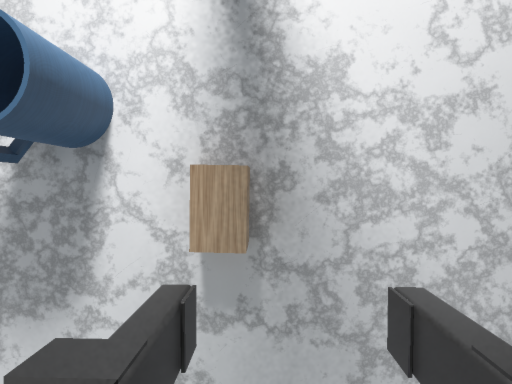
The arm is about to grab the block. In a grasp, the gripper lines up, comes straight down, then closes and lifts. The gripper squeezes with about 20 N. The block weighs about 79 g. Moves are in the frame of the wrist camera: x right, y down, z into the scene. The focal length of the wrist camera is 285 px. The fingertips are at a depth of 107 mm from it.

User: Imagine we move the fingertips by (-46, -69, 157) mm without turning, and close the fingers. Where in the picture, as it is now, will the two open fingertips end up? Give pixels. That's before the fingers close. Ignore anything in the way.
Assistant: (182, 167) and (259, 167)

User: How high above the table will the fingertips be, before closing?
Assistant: 8 mm

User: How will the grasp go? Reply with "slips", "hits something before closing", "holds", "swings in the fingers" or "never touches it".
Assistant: holds
